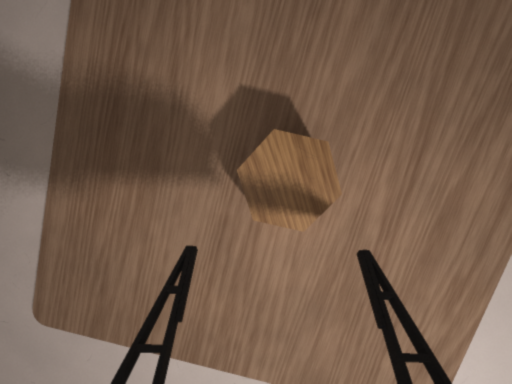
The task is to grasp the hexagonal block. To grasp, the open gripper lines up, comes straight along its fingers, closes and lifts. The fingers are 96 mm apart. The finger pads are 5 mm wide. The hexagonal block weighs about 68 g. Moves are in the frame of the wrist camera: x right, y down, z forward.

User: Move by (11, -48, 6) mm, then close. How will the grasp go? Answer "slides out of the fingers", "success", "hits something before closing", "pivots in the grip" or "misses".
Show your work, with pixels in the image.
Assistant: Open fingertips: (217, 168) and (371, 171)
Their height above the table: 41 mm
Way in: clear.
Between the pads: nothing. They close 6 mm short of it.
Answer: misses

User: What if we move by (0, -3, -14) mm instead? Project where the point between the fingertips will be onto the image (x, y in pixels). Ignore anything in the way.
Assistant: (279, 250)
